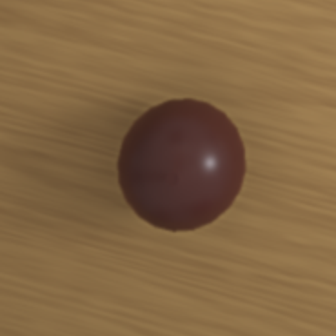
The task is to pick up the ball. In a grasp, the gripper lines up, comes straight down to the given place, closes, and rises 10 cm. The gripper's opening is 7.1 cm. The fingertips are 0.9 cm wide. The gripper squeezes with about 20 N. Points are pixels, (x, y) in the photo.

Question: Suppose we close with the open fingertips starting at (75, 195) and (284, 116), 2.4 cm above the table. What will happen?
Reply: It's held firmly, and lifts cleanly.
